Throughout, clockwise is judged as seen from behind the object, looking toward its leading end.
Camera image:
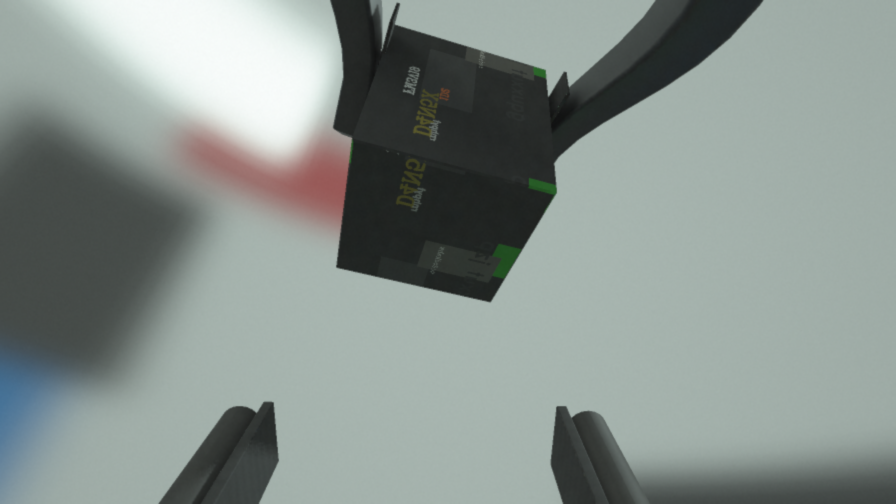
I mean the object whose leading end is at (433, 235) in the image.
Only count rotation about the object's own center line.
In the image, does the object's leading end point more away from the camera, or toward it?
toward
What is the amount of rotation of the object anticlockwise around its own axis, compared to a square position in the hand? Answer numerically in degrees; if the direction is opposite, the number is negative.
-5
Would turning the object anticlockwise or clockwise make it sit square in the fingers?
anticlockwise
